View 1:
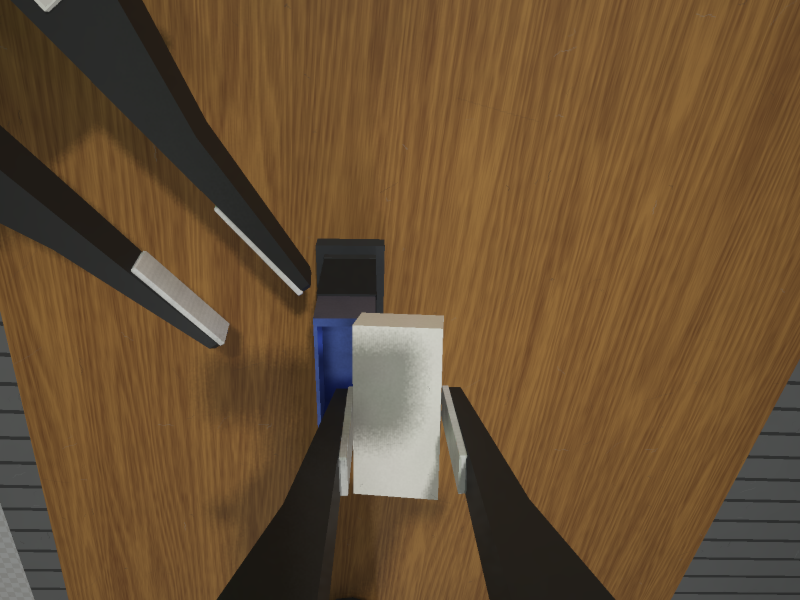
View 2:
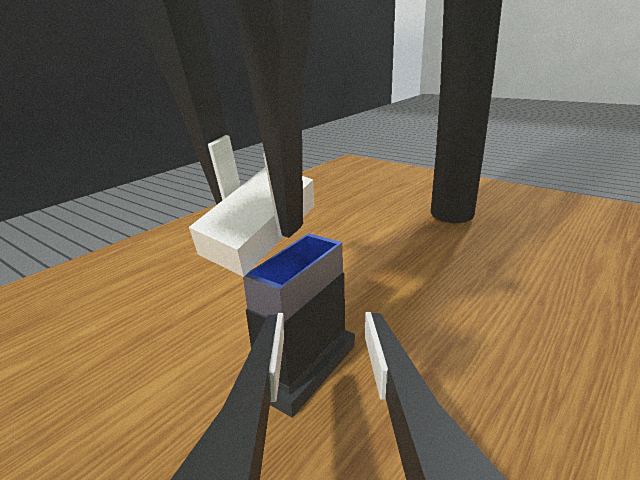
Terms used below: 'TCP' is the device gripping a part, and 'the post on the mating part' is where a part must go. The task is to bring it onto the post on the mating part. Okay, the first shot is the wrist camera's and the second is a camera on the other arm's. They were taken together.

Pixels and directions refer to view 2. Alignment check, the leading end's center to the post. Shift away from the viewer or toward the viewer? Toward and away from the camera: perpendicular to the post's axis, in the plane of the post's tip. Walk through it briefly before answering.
View 2: leading end at (259, 229), post at (295, 257)
View 1: leading end at (401, 394), post at (345, 380)
Let g be the gap along the axis, d the offset away from view 2's camera, and s the offset to the right in view 2
s ≈ -16.0 mm
In view 2 it looks 14.9 mm out along the axis: 0.88 g + 0.48 d + 0.02 s = 14.9
In view 1 it looks 19.3 mm across the axis (right is positive): 0.72 d - 0.69 s = 19.3
Solving: g = 11.0 mm, d = 11.5 mm
Final answer: toward

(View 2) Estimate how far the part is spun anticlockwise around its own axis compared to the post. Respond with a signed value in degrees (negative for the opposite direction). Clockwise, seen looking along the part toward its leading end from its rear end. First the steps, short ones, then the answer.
Across its leading end, its midline runs from (238, 220) to (282, 238)
Matched to the post, that would run from (238, 219) to (281, 239)
So it's rolled about 2° anticlockwise
Final answer: 2

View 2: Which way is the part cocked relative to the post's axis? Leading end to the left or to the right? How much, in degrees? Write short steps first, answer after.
Leading end at (259, 229)
10 mm back along its center line: (256, 213)
If it were straight, that would be at (257, 210)
The difference has a component of 0.8 px to the left
At about 2.15 px/mm, that's 0.8 / 2.15 = 0.4 mm
Its rear end leans asin(0.4 / 10) = 2° that way, so its leading end points to the right
Final answer: 2° right

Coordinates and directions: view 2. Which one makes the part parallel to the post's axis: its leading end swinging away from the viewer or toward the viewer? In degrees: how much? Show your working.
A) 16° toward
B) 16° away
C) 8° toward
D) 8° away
Leading end at (259, 229)
10 mm back along its center line: (256, 213)
If it were straight, that would be at (257, 210)
The difference has a component of 2.3 px toward the viewer
At about 0.81 px/mm, that's 2.3 / 0.81 = 2.8 mm
Its rear end leans asin(2.8 / 10) = 16° that way, so its leading end points away from the viewer
Final answer: A
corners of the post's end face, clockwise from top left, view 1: (312, 318), (375, 318), (374, 435), (318, 435)
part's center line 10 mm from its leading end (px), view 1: (398, 406)
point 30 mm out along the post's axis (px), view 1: (341, 437)
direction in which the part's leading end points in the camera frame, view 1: [0.11, -0.20, 0.97]
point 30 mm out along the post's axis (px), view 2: (291, 198)
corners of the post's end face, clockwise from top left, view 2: (242, 275), (308, 233), (342, 242), (279, 289)
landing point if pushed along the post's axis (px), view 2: (261, 249)
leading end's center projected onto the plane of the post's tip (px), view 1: (399, 375)
